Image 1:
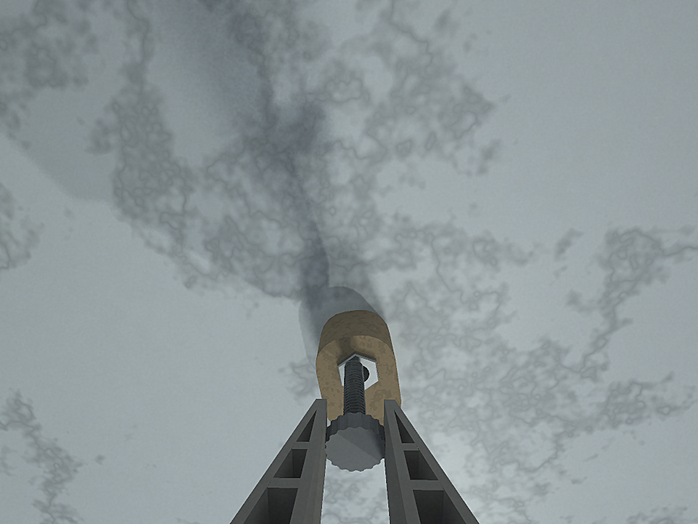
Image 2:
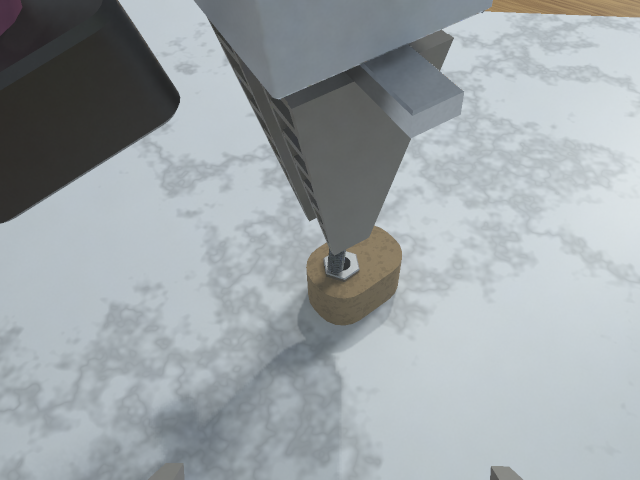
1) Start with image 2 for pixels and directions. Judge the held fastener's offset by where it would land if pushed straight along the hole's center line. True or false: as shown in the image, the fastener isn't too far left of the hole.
False
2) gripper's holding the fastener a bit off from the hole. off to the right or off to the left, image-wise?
to the left
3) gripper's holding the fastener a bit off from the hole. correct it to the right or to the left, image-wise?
to the right
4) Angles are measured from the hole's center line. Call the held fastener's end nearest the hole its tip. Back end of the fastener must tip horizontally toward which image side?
Left
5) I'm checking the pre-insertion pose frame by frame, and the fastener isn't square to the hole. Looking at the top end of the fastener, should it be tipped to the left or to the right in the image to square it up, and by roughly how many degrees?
To the left, about 5°
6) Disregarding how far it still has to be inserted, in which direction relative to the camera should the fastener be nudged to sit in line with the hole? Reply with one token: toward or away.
away
